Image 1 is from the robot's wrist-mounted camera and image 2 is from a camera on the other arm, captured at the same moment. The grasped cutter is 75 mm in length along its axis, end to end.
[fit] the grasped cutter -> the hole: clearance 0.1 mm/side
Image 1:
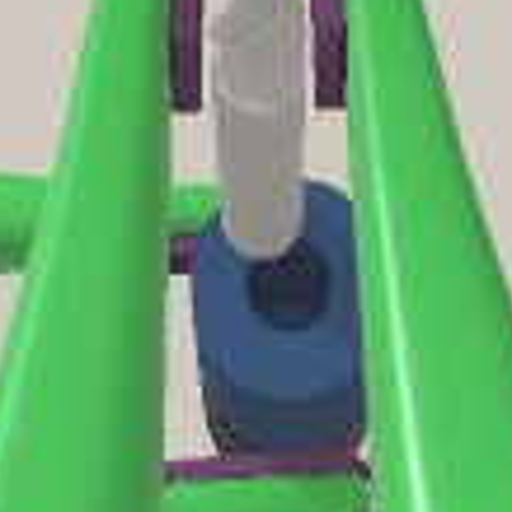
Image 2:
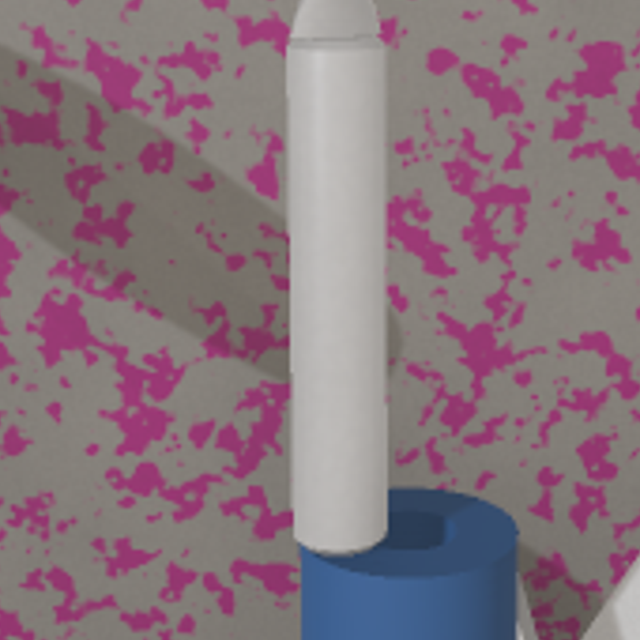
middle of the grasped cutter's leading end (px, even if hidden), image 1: x=261, y=216
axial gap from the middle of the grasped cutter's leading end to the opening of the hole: 0 mm
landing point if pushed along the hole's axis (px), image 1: x=261, y=216
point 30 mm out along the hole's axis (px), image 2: x=410, y=91
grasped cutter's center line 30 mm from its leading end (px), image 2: x=336, y=93
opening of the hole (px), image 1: x=288, y=283
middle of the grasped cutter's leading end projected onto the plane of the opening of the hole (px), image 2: x=340, y=541
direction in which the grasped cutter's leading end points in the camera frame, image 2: [0.00, 0.98, 0.20]
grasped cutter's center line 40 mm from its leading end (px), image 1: x=256, y=23
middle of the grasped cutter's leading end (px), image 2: x=340, y=539
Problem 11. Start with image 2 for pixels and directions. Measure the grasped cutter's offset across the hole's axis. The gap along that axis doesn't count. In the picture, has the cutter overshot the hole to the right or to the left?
It has overshot to the left.
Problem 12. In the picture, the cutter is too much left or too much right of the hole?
Too much left
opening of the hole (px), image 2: x=409, y=530
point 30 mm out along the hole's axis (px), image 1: x=290, y=155
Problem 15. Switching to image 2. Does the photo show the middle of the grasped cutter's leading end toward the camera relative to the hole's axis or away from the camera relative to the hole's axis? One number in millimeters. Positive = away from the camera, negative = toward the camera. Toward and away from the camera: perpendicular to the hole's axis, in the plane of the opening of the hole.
-2
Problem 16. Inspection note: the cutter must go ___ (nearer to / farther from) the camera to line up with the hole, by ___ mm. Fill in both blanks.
Farther from, 2 mm
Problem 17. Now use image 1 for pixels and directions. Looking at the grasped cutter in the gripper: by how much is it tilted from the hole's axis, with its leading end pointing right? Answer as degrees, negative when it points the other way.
0
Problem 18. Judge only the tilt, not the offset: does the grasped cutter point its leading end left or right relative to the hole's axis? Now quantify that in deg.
0°
